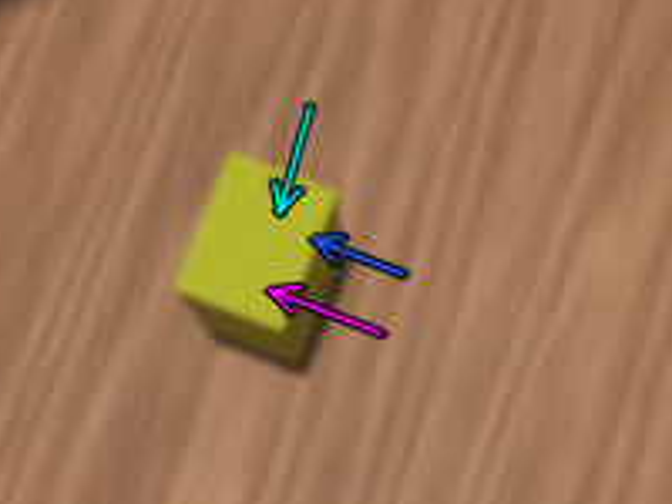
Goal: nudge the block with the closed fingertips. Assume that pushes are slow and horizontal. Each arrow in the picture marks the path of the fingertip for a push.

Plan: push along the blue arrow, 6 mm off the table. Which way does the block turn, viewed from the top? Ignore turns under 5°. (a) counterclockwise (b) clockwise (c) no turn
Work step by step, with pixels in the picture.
The push goes from (404, 274) to (314, 239).
In the picture, it goes mostly left.
The center of mass is at (266, 266). Projected to the push's height, it's at (272, 281).
The push's line passes above the center of mass.
Pushing left, above the center of mass, turns it counterclockwise.
Answer: a
